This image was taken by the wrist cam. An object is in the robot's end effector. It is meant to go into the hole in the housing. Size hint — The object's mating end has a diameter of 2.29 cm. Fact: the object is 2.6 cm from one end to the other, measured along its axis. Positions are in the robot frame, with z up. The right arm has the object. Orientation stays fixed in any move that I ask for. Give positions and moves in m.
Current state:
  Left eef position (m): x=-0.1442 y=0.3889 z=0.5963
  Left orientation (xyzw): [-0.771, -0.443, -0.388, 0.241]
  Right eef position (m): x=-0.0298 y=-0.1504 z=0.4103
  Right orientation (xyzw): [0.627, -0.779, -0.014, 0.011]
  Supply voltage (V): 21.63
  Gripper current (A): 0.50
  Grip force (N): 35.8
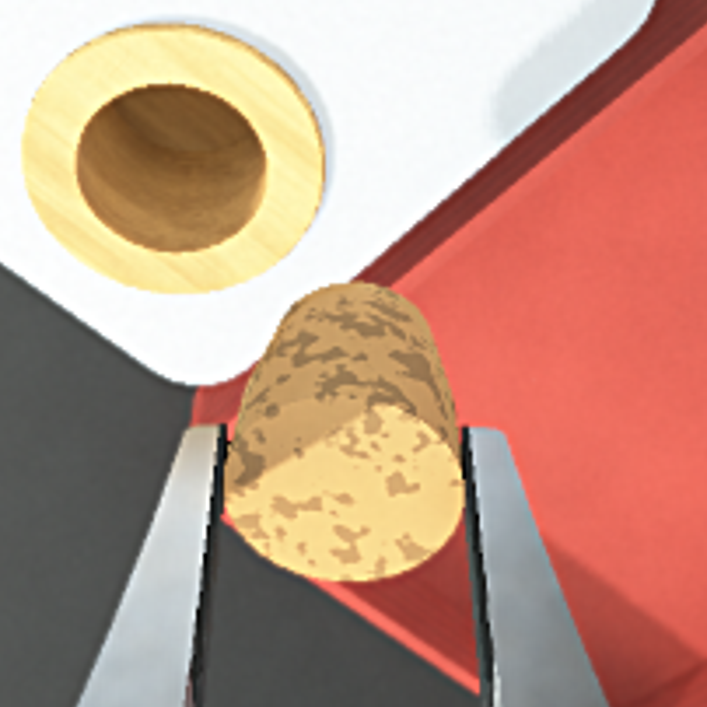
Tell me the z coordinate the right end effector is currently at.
0.4103 m
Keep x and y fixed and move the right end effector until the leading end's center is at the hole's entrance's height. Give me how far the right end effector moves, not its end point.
x=0.0000 y=0.0000 z=-0.0185
